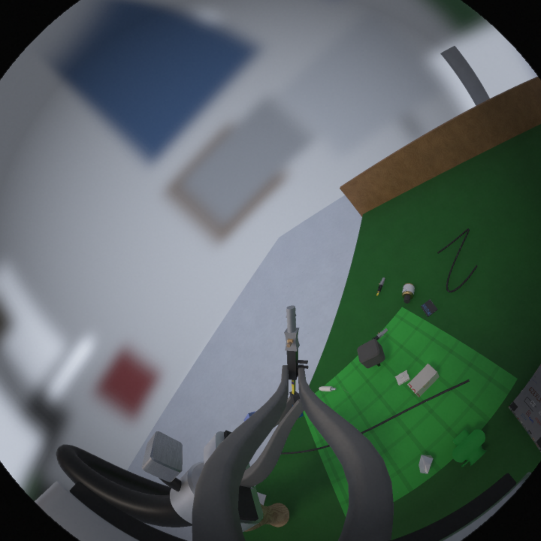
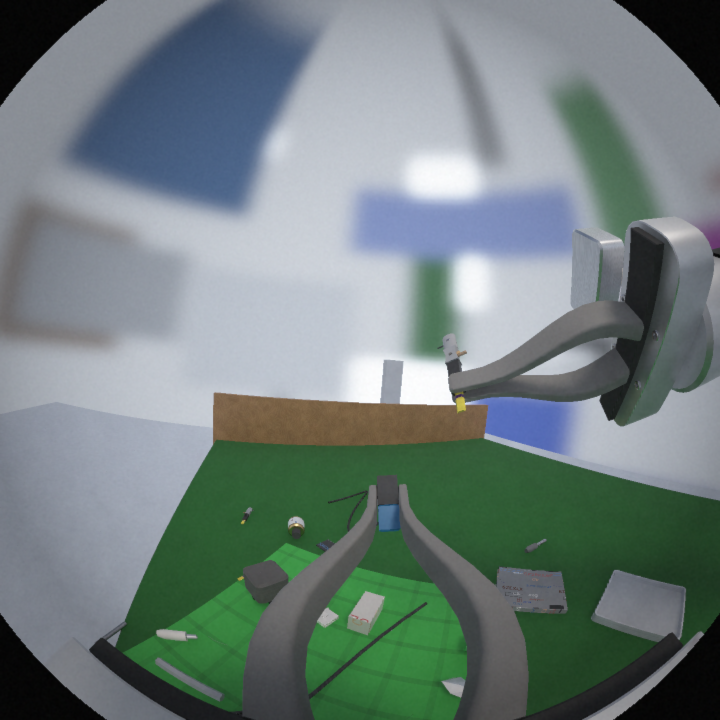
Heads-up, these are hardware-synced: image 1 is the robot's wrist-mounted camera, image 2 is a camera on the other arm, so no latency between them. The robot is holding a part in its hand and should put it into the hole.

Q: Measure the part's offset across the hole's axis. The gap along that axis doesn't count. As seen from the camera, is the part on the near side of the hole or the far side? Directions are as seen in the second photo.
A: near
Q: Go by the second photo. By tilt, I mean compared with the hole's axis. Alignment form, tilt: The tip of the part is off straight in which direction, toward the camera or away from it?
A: The tip is off straight by 8° toward the camera.
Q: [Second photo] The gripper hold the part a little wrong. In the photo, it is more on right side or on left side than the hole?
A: Right side
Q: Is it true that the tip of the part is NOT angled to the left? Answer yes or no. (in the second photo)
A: no
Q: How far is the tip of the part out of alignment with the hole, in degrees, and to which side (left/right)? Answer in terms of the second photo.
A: 6 degrees, left
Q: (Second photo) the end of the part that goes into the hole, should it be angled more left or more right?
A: right
